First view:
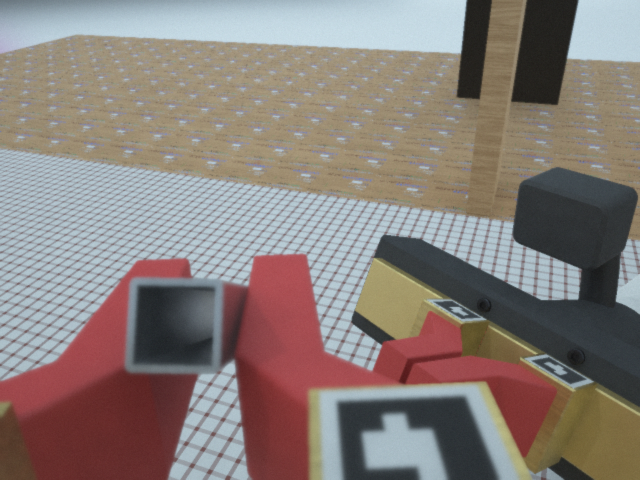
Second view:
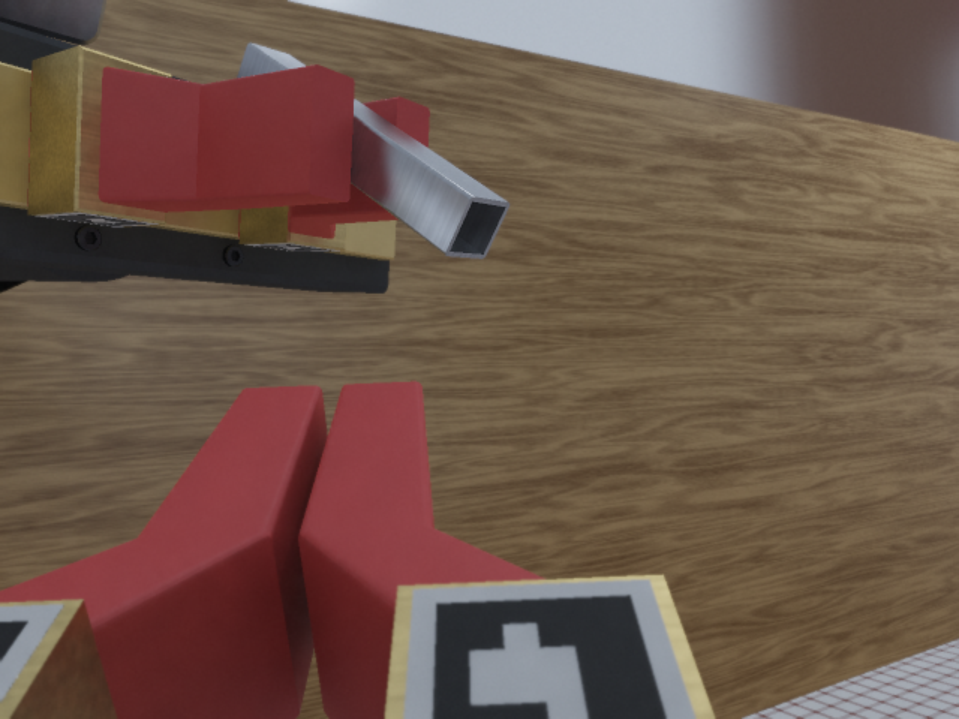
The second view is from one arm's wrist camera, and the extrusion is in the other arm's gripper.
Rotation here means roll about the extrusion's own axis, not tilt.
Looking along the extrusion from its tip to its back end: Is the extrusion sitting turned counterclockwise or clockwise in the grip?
Counterclockwise
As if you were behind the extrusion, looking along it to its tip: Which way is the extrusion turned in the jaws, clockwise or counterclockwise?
Clockwise
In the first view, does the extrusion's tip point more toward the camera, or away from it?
Away
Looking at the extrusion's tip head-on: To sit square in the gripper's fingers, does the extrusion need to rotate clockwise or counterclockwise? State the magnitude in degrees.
Clockwise, 3°
